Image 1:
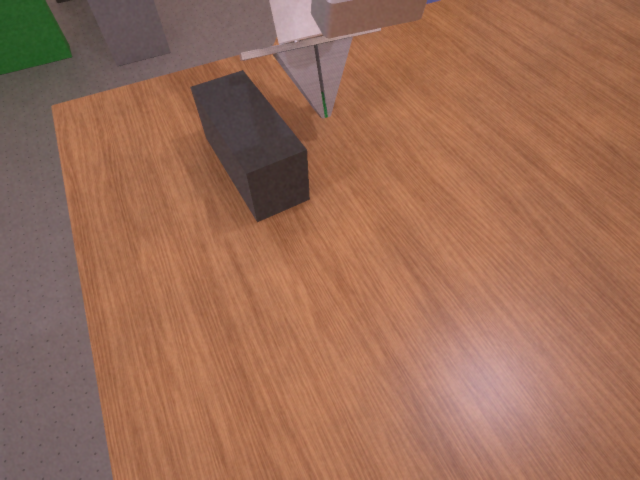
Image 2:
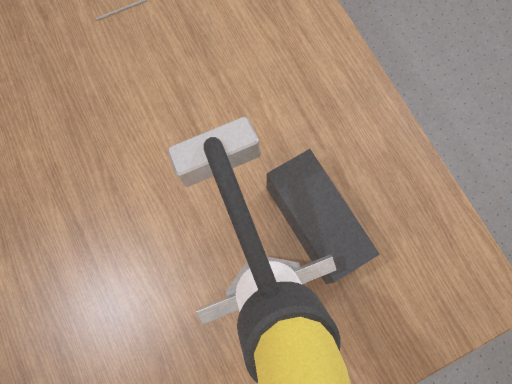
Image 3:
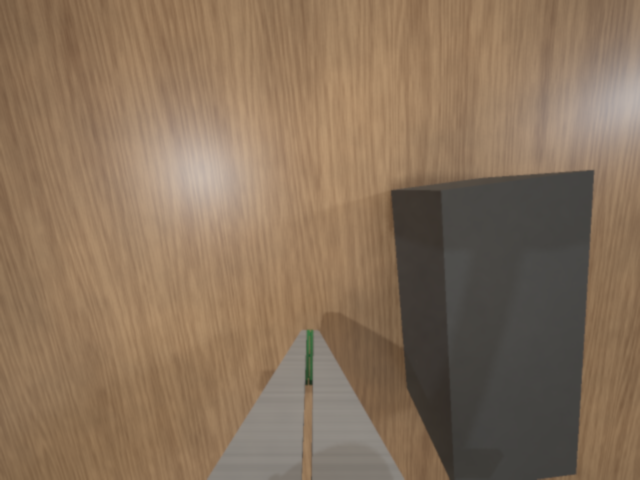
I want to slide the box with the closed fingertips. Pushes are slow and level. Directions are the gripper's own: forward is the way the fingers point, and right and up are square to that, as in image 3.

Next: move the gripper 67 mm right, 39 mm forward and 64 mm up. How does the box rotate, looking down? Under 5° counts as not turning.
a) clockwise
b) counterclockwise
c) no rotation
a
